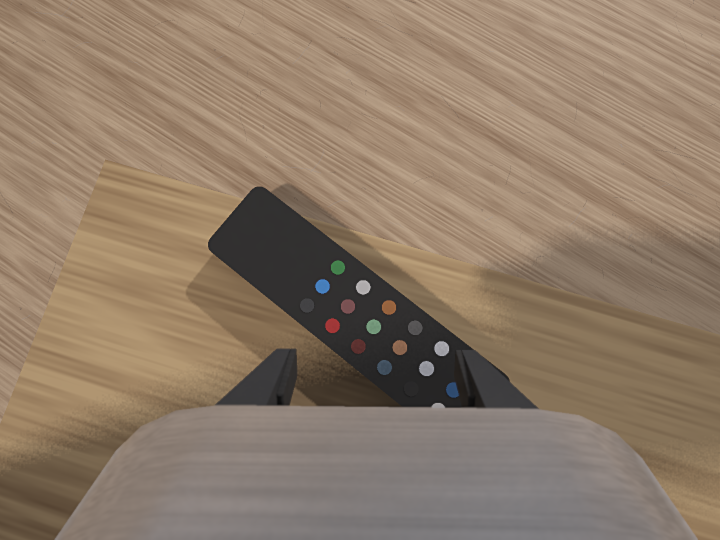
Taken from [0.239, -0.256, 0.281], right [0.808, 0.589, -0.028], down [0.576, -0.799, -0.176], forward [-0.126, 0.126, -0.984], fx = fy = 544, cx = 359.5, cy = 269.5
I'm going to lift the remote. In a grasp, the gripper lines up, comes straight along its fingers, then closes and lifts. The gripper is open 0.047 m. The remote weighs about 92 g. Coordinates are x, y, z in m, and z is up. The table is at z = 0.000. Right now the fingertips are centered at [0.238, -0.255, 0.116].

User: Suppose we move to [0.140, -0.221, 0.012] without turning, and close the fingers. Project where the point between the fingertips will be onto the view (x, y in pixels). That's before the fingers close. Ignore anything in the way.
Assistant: [259, 196]

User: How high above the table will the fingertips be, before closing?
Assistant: 0.012 m

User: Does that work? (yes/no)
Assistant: no

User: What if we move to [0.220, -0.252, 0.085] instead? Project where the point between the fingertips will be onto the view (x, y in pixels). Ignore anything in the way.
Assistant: [339, 327]

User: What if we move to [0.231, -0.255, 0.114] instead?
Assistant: [355, 347]

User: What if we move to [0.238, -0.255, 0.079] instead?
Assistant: [375, 363]

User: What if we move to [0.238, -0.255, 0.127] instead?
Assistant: [375, 361]
